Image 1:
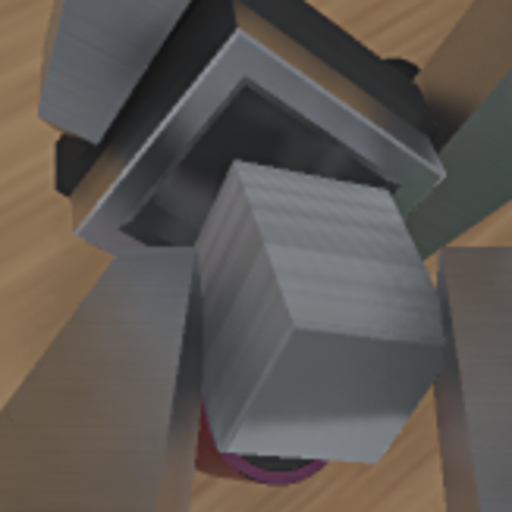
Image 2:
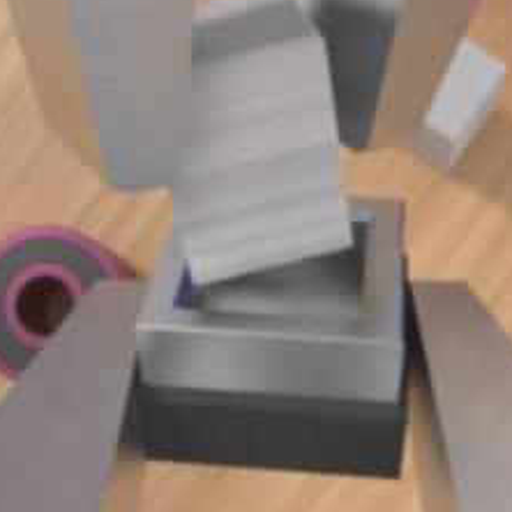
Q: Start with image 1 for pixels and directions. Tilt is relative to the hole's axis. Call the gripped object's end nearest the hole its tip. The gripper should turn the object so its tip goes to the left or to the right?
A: So the tip goes to the right.
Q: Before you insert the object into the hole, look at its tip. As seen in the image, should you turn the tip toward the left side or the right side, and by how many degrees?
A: The right side, 5 degrees
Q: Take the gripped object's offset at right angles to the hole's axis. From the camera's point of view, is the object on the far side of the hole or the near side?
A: The far side
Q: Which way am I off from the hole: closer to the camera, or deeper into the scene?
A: Deeper into the scene.
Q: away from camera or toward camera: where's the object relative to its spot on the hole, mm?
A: away from camera, 2.7 mm
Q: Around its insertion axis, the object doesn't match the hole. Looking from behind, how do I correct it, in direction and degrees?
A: Clockwise by 17°
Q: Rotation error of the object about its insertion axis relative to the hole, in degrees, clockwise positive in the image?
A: -17
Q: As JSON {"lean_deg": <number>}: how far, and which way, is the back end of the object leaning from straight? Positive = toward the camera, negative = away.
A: {"lean_deg": -9}
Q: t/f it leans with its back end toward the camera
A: false
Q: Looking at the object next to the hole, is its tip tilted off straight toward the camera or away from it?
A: Its tip is tilted off toward the camera.
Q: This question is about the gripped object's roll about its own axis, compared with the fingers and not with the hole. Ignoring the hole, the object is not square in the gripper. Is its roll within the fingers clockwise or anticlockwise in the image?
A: Clockwise
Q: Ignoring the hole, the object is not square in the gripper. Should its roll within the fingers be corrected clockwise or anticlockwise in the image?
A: Anticlockwise
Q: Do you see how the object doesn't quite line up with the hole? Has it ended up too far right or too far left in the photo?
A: It's ended up too far right.
